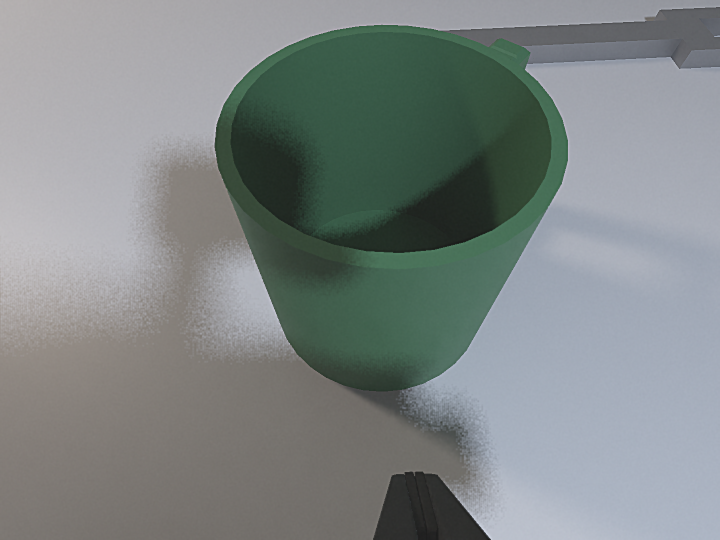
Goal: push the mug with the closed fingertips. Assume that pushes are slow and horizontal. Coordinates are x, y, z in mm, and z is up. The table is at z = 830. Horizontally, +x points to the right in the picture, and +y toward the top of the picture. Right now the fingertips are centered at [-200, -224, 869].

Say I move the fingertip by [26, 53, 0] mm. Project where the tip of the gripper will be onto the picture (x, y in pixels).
[493, 280]

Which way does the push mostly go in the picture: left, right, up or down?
up

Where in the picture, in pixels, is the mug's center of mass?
[393, 227]

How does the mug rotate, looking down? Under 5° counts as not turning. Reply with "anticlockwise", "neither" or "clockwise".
anticlockwise
